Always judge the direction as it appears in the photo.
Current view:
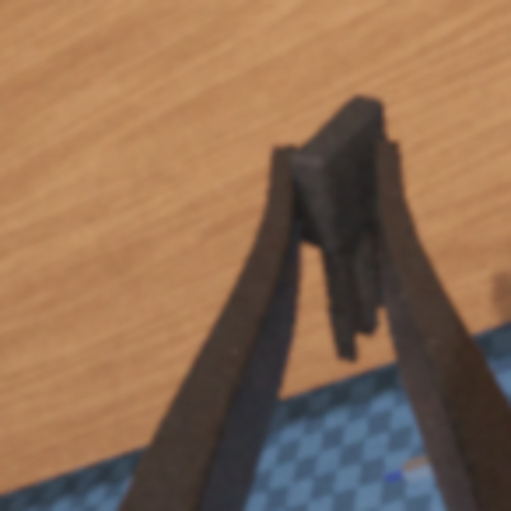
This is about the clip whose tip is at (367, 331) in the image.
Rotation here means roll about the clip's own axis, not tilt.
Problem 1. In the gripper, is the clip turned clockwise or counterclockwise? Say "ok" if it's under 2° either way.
clockwise

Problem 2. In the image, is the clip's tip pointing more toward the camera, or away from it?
away
